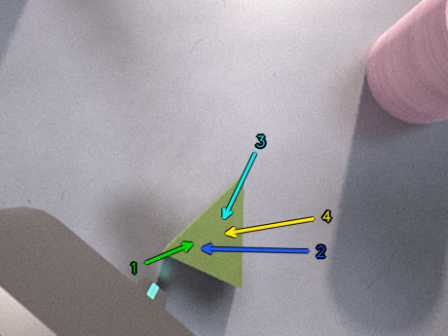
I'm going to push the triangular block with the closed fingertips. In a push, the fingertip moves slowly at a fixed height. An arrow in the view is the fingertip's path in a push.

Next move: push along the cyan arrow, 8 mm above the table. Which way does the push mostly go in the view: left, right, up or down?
down

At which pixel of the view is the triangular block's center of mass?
(215, 235)

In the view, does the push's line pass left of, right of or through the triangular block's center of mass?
Through it

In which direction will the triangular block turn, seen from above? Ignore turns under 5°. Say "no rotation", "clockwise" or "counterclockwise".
no rotation
